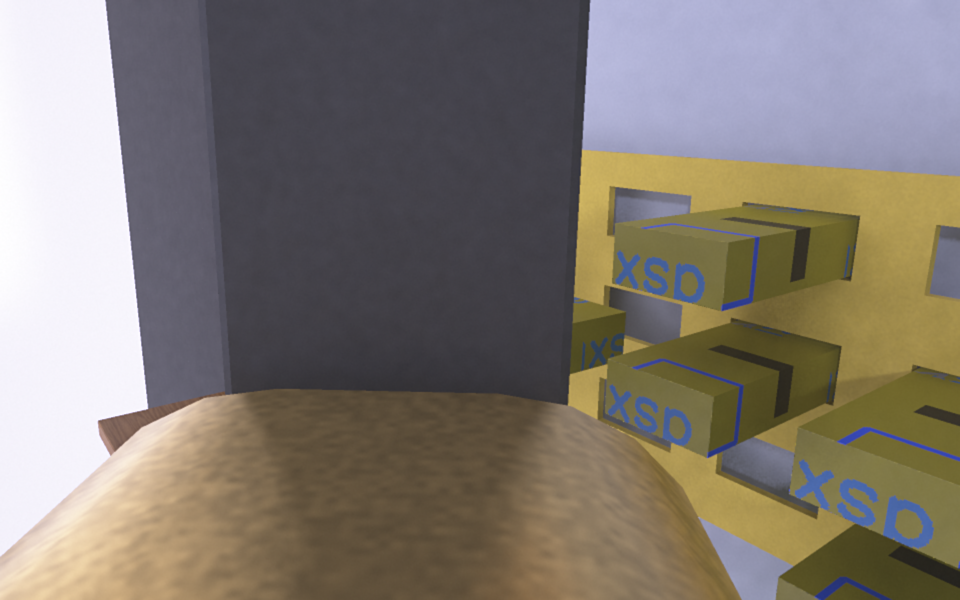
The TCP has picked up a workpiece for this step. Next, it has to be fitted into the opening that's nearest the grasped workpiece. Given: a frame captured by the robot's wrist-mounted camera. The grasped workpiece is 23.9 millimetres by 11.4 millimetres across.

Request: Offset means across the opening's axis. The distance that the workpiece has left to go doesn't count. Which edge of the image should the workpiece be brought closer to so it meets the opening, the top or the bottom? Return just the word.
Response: bottom
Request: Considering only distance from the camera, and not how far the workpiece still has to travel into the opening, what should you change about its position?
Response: Move it farther from the camera
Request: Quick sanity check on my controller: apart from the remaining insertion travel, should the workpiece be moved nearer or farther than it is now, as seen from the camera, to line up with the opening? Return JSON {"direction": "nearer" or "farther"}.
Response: {"direction": "farther"}
